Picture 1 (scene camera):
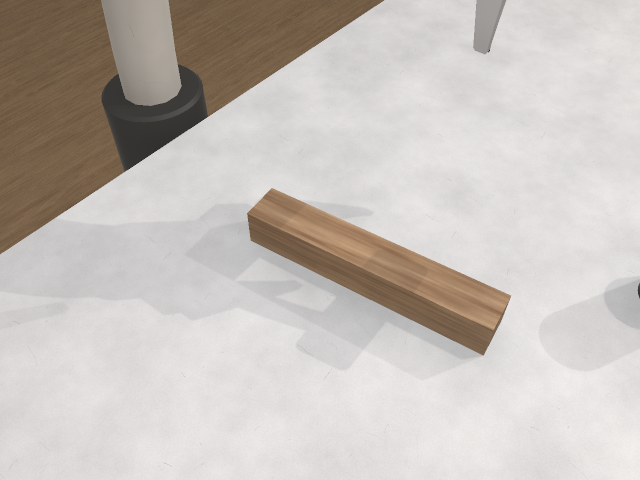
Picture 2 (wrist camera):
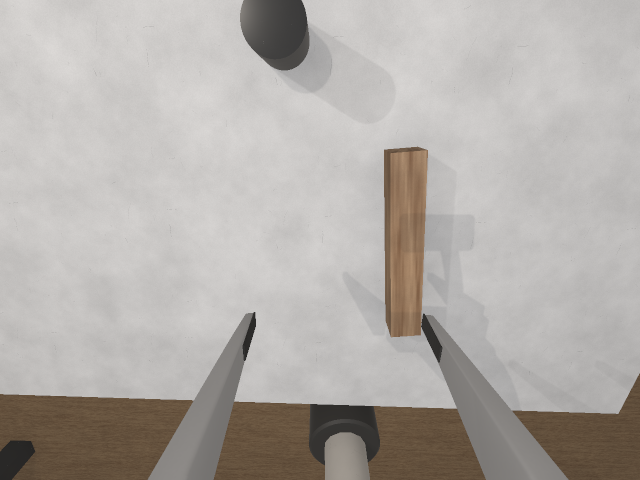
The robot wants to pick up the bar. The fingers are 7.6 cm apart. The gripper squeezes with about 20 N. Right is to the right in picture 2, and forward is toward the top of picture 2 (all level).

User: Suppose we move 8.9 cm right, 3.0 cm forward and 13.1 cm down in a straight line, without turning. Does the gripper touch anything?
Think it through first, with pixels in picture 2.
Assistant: Path of the gripper's tip: [339, 319] to [441, 191]
Height above the table: 17.7 cm to 4.6 cm
Nothing is in the way.
Answer: No.
